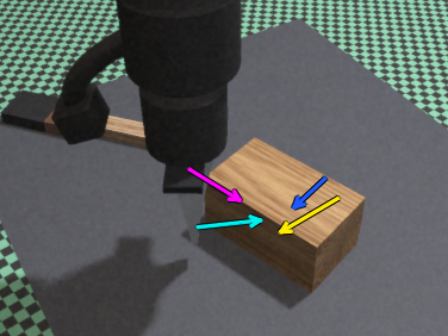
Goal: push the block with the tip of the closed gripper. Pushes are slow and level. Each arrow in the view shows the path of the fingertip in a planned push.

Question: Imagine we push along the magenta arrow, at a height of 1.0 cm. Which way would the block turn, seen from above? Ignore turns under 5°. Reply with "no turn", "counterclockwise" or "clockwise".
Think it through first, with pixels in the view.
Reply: The push goes from (189, 169) to (239, 200).
In the view, it goes mostly right.
The center of mass is at (281, 211). Projected to the push's height, it's at (281, 225).
The push's line passes through the center of mass.
Pushing right, through the center of mass, slides it with almost no turn.
Answer: no turn
